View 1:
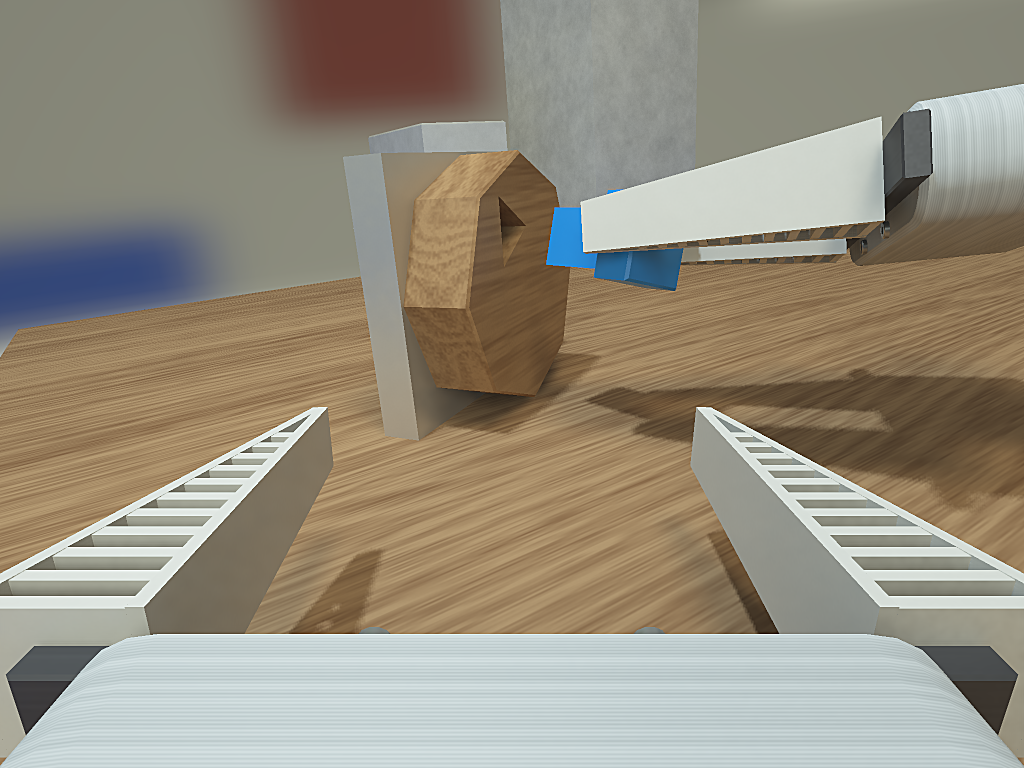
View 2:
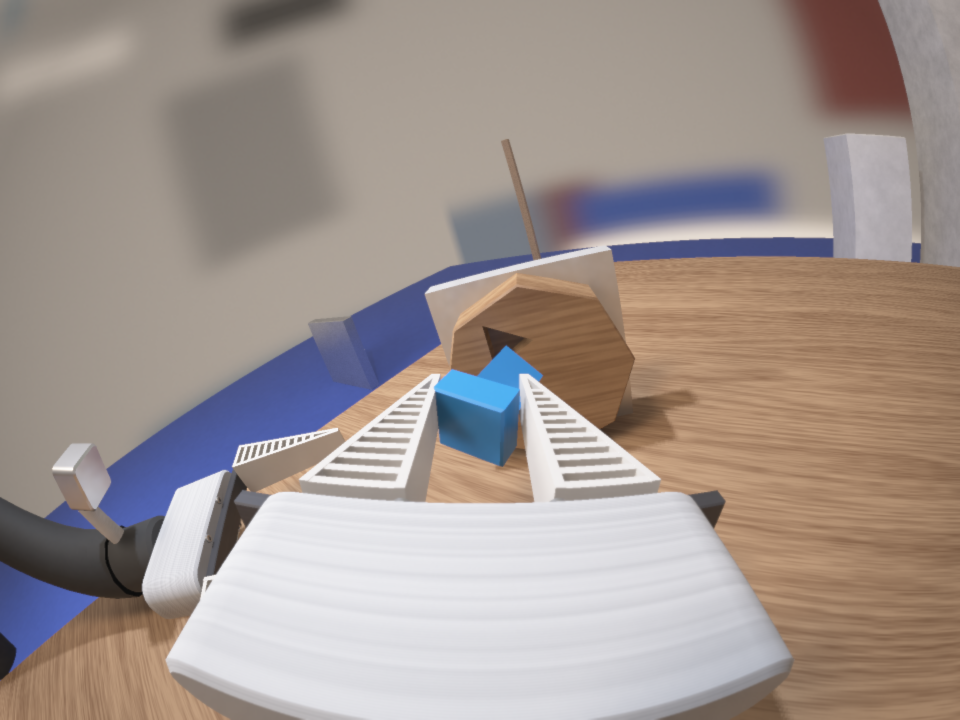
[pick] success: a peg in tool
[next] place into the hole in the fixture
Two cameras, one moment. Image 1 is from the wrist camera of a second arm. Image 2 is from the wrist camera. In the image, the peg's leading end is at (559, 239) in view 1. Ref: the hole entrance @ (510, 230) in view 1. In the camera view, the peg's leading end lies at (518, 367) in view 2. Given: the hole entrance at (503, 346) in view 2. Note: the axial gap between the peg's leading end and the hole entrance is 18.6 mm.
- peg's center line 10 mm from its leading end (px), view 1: (577, 239)
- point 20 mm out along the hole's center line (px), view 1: (555, 228)
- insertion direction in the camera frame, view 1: [-0.90, -0.08, 0.43]
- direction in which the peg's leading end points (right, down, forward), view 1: [-0.65, -0.20, 0.73]
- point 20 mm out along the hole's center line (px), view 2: (501, 362)
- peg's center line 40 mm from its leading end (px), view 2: (479, 415)
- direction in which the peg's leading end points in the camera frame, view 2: [0.48, -0.47, 0.74]
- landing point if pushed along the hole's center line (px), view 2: (519, 351)
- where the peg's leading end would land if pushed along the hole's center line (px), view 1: (518, 240)

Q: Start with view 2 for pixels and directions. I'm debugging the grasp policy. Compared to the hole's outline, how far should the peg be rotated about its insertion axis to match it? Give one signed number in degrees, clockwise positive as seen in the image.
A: -17°

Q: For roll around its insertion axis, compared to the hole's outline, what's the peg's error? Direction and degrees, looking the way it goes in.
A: Clockwise 17°

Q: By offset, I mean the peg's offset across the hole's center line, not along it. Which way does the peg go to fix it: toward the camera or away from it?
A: Toward the camera, 3 mm.

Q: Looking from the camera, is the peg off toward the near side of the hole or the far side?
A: Far side

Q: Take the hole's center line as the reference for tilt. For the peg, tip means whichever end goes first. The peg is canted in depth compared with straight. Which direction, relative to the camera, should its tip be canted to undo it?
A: Away from the camera

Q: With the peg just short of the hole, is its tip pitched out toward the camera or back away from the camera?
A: Out toward the camera

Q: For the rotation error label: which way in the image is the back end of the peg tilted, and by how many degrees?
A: Left, 23°

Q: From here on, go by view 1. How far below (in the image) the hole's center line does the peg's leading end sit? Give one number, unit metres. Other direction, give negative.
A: +0.004

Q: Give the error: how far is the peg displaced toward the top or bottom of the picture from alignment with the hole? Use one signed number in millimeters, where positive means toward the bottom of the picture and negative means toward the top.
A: +4 mm
